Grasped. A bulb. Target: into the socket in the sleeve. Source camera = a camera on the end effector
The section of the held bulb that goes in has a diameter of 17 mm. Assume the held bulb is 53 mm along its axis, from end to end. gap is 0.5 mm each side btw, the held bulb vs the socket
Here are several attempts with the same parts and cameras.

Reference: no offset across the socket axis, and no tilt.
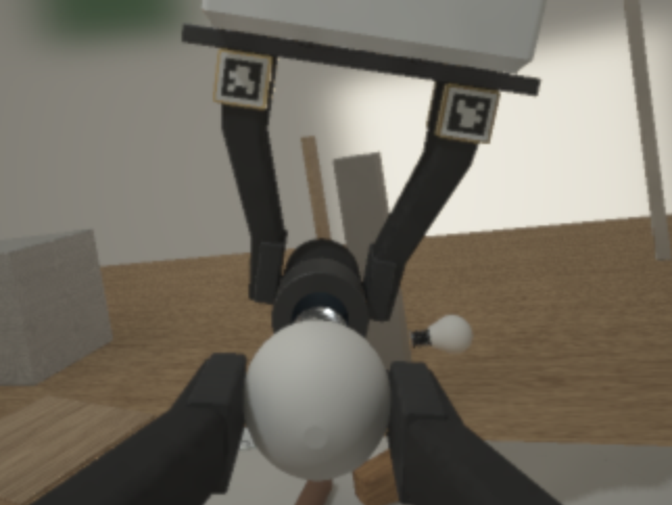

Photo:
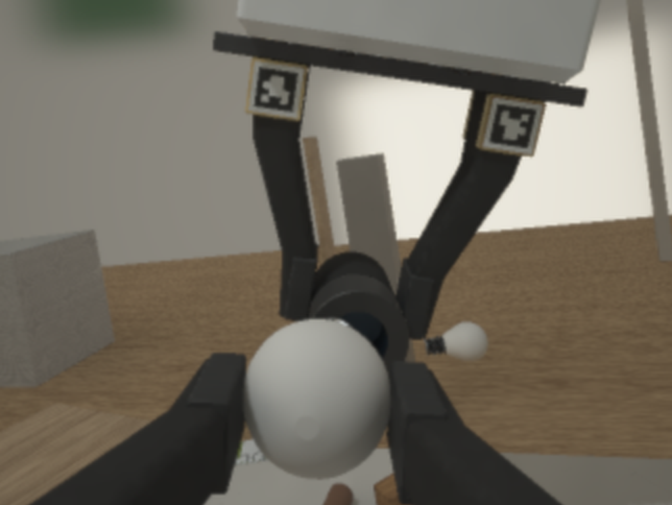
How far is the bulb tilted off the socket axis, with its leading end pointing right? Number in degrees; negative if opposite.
5.1
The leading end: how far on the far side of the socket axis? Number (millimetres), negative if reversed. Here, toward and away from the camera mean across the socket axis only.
-1.1
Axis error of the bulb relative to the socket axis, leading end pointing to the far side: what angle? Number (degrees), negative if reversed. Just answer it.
5.9
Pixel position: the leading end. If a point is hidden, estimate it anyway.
x=331, y=345

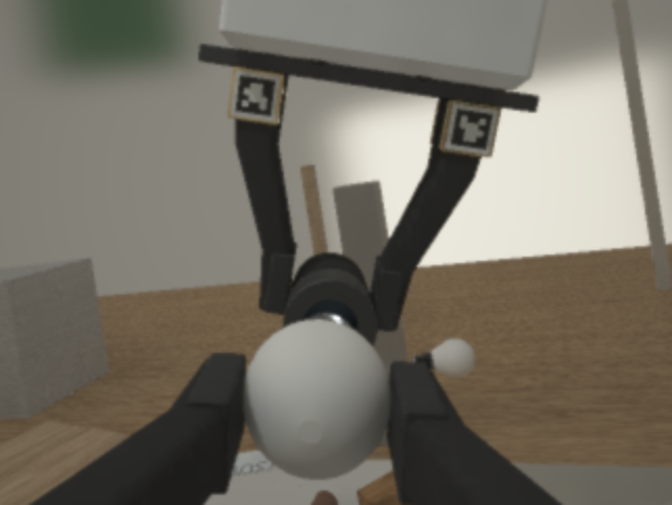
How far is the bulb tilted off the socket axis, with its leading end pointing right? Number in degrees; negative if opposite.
3.2
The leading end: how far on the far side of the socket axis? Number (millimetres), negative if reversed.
-1.3
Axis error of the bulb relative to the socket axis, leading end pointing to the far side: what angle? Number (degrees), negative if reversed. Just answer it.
0.1
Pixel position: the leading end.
x=326, y=340

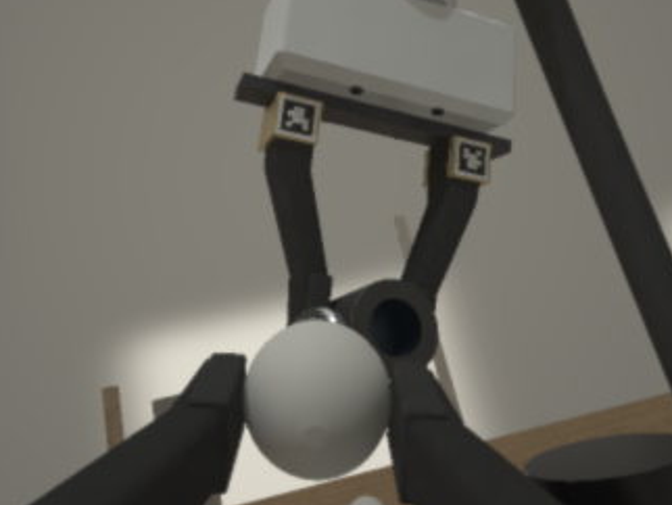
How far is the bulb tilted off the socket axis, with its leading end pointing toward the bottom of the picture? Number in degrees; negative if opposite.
-20.8
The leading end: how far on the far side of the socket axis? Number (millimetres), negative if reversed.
-26.9
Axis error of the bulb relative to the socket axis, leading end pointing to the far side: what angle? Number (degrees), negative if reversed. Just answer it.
25.9
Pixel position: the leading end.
x=319, y=334

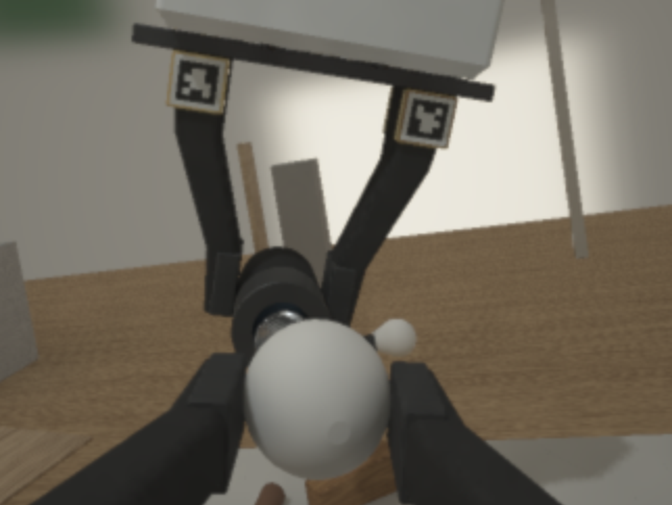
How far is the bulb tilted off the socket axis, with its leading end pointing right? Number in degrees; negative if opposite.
-10.0
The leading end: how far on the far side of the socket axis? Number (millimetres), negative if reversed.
-0.5
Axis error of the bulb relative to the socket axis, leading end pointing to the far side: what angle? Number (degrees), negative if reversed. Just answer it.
0.1
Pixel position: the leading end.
x=282, y=339

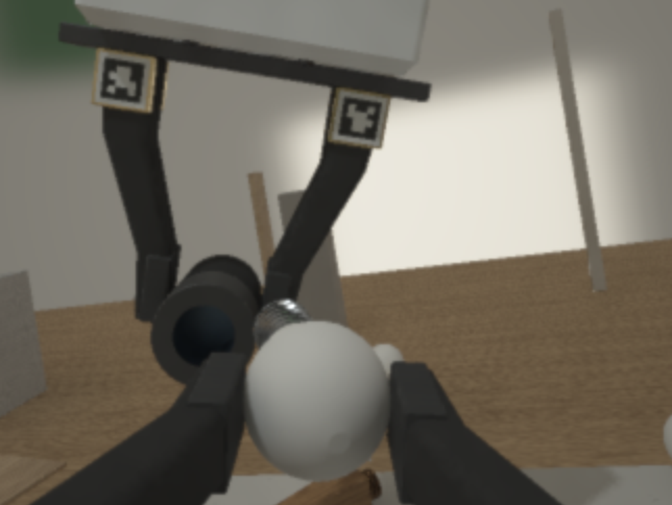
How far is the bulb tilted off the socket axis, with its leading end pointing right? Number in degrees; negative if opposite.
-13.5
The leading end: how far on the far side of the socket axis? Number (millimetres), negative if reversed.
-8.0
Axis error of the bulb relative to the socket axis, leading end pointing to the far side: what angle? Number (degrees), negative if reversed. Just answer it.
-6.2
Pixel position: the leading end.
x=281, y=326

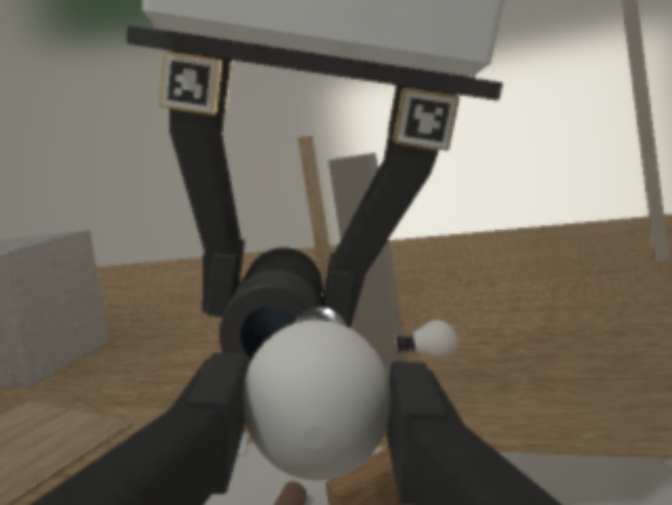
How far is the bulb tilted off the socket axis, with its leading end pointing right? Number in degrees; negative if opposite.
0.0
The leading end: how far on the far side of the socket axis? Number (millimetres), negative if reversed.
-4.1
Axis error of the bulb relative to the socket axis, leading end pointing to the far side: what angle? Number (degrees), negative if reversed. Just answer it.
0.0
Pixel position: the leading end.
x=319, y=334

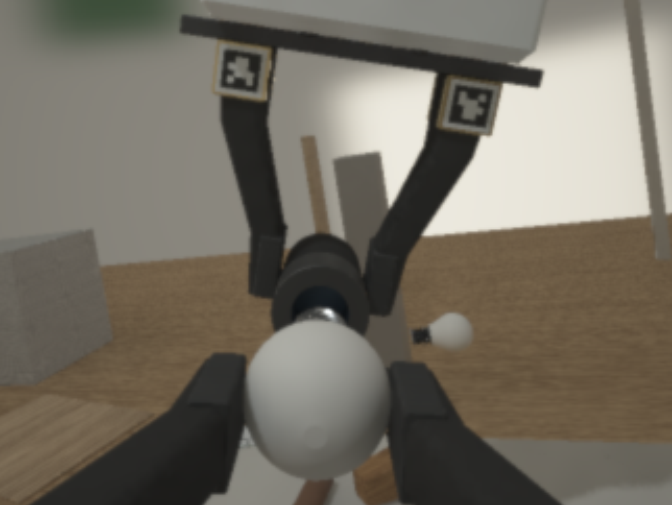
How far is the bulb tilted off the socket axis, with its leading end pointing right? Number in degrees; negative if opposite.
0.0
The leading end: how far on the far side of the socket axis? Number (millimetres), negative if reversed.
2.6
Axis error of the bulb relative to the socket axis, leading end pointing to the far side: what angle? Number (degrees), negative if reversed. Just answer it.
0.2
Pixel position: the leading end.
x=319, y=334
